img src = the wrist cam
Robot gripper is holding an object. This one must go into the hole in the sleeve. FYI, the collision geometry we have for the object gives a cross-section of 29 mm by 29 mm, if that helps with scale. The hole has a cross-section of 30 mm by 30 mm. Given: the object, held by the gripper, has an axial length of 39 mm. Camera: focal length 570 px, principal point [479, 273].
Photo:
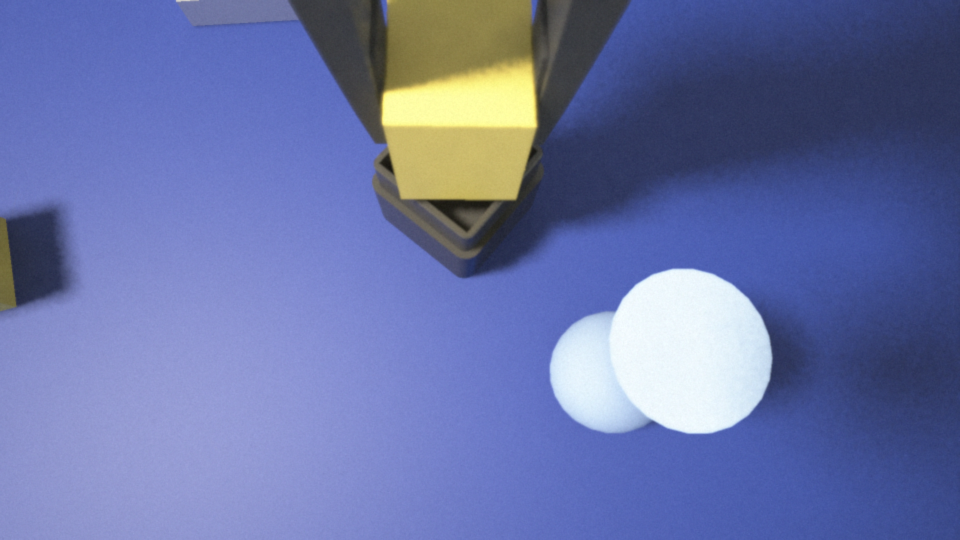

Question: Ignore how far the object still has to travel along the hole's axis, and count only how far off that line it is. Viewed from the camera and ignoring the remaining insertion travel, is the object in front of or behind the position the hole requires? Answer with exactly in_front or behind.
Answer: behind
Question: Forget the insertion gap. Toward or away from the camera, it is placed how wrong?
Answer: Too far away from the camera
